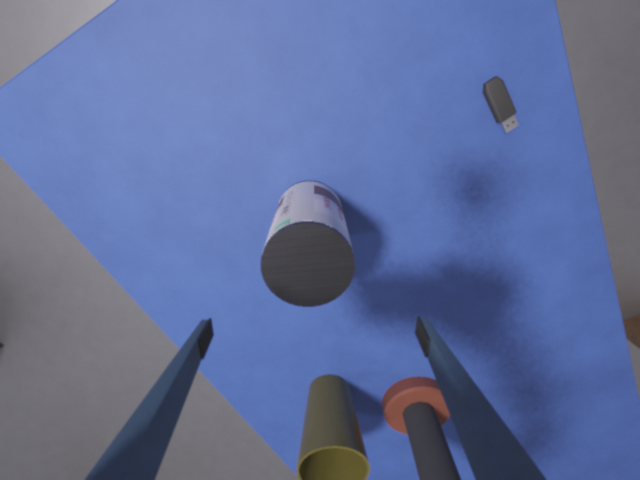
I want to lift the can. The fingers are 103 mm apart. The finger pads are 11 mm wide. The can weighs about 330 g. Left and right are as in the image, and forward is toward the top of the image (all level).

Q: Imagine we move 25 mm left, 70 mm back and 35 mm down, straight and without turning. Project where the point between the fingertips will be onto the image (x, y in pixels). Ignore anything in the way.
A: (279, 376)

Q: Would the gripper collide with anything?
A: No.

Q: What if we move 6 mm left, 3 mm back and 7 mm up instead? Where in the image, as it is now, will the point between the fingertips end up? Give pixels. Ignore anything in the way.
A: (302, 339)

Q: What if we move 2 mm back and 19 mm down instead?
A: (314, 306)

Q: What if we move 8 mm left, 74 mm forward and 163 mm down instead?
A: (304, 137)

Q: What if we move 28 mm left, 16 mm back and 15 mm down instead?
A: (266, 331)
